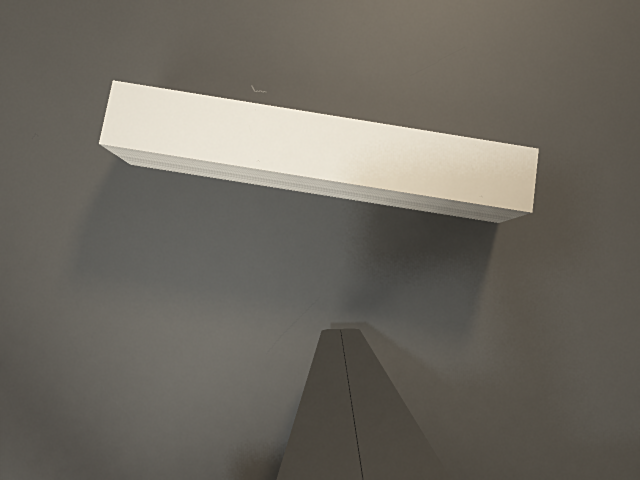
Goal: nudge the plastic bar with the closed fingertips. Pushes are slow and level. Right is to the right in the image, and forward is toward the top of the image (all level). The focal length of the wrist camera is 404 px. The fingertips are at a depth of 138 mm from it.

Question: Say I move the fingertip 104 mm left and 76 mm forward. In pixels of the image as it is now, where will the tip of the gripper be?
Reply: (45, 117)

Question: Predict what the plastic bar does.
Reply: It slides along with almost no turn.

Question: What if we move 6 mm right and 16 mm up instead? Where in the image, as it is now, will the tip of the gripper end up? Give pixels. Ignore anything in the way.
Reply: (363, 342)
